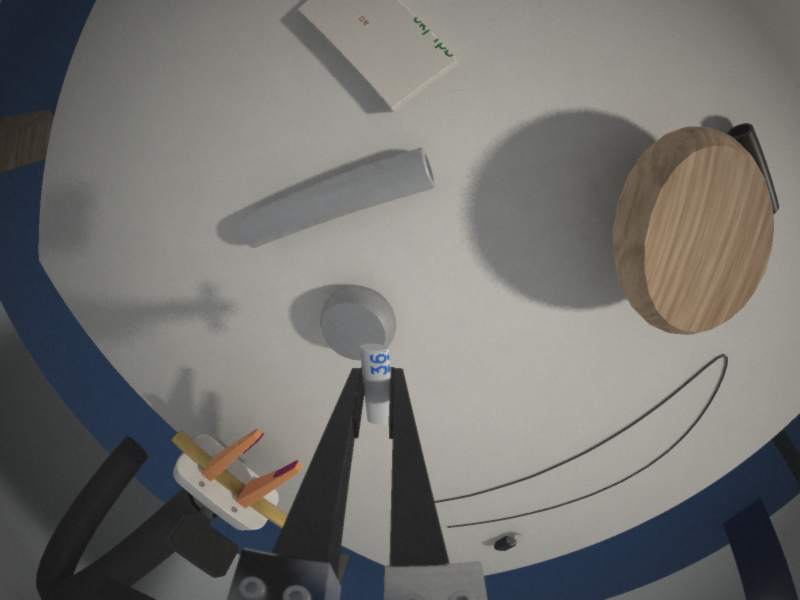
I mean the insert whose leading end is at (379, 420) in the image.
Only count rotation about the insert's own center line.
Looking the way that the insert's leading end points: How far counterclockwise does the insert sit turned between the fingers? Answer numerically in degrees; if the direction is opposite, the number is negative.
-10.4

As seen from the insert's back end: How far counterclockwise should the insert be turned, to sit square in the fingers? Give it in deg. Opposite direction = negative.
+10.4

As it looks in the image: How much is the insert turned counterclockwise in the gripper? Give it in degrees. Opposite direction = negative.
-10.4
